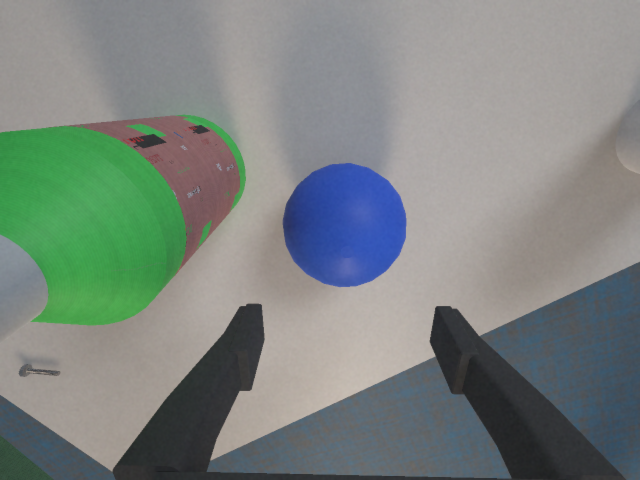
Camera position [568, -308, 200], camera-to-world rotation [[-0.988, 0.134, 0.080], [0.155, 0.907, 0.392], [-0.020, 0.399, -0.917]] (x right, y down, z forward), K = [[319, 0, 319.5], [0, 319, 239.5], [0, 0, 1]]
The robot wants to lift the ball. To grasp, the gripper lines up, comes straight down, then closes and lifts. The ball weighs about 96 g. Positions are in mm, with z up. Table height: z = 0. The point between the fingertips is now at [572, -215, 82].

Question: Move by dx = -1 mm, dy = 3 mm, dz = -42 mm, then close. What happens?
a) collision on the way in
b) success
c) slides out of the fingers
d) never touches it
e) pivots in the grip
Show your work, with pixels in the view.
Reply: Open fingertips: [280, 279] and [412, 281]
Their height above the table: 40 mm
Way in: clear.
The fingers overlap it by 18 mm from their tips.
They meet a corner or a slope.
That's too steep for friction to hold.
Answer: c

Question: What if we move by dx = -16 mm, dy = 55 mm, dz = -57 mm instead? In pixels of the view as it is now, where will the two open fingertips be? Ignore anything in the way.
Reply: [320, 331] and [432, 333]

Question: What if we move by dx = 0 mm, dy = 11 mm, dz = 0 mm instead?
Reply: [268, 340] and [432, 342]
